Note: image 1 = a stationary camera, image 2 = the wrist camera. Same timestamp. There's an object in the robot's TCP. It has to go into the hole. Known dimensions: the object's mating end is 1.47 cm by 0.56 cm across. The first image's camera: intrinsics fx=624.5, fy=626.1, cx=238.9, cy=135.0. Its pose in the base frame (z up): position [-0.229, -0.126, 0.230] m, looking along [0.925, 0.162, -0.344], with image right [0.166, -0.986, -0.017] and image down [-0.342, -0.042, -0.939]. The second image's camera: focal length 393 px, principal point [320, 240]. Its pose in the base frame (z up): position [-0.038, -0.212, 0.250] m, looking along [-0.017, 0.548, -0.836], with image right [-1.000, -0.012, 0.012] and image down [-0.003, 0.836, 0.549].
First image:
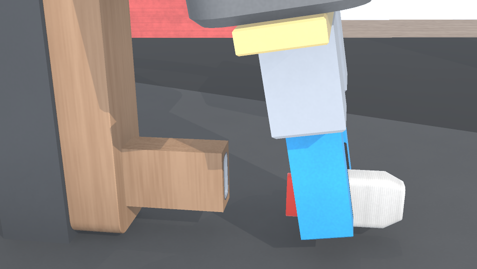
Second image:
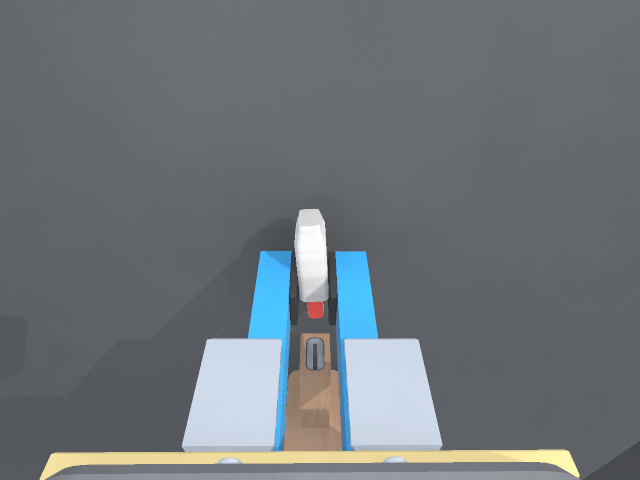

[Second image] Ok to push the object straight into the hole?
No. Tilt the object's tail end 4 degrees to the right, pivoting on its tip. Shift the object 5 mm toward the viewer. Then slide it straight in.
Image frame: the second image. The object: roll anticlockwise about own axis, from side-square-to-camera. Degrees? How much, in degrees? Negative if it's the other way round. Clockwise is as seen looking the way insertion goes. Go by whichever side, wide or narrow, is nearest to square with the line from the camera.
-3
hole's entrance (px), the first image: [225, 176]
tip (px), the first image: [286, 194]
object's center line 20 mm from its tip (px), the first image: [346, 197]
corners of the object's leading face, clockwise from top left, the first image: [287, 171], [286, 210], [285, 217], [287, 177]
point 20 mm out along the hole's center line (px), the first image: [284, 179]
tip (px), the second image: [315, 305]
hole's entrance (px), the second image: [315, 353]
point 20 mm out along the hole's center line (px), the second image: [315, 316]
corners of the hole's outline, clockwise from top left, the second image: [307, 338], [322, 338], [323, 369], [306, 369]
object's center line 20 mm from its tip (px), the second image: [312, 262]
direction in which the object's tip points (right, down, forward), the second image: [0.05, 0.85, 0.53]
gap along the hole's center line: 21 mm
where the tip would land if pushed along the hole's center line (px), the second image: [315, 342]
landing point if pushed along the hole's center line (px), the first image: [226, 191]
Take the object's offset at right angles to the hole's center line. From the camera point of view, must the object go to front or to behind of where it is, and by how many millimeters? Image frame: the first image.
To front, 2 mm
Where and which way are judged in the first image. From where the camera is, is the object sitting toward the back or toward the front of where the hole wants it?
back
